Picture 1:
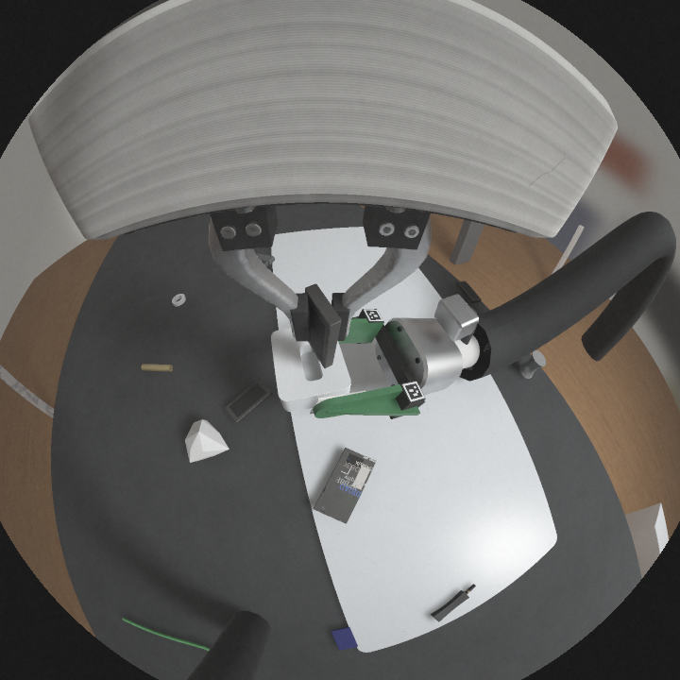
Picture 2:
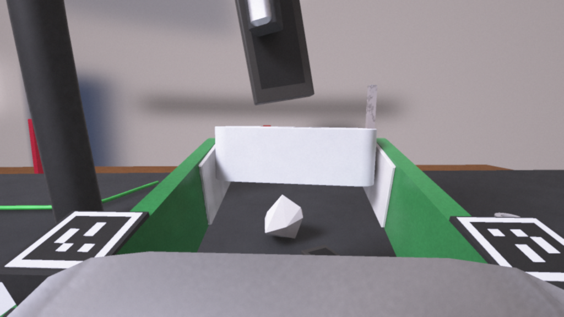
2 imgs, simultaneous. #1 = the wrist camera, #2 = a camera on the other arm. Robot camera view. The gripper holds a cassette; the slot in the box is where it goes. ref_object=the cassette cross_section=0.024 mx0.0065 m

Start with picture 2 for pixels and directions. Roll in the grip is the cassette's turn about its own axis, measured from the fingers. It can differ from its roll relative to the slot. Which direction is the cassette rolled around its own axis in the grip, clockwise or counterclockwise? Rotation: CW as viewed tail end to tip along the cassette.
counterclockwise

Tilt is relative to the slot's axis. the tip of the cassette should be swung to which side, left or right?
left

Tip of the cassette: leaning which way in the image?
Right

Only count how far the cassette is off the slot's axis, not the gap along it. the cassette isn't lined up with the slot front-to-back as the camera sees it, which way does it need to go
back, away from the camera

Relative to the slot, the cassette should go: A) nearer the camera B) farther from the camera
B

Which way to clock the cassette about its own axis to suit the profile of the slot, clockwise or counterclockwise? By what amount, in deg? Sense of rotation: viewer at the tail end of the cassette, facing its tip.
17° clockwise
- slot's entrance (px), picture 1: (310, 361)
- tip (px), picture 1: (319, 351)
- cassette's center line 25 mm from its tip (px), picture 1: (320, 332)
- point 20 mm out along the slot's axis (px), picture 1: (308, 344)
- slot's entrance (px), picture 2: (287, 127)
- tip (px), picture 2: (284, 100)
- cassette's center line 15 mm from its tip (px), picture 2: (277, 61)
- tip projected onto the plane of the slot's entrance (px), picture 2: (283, 127)
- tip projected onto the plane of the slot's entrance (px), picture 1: (320, 360)
